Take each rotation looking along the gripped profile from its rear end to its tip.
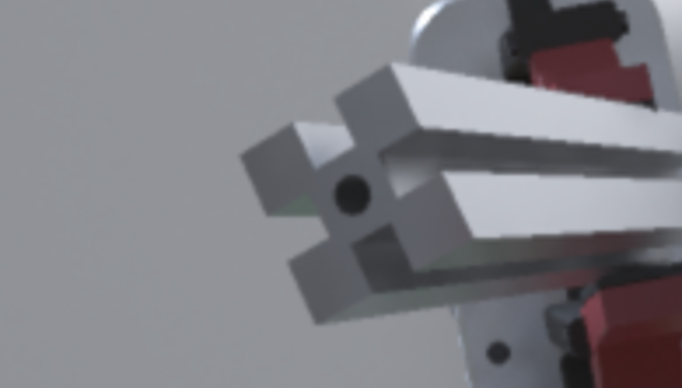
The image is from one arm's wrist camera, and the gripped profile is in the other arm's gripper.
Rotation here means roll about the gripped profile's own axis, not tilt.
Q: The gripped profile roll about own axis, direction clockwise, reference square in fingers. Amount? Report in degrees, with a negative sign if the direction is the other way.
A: 14

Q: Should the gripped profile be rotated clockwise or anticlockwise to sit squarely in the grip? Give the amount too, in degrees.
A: Anticlockwise, 14°
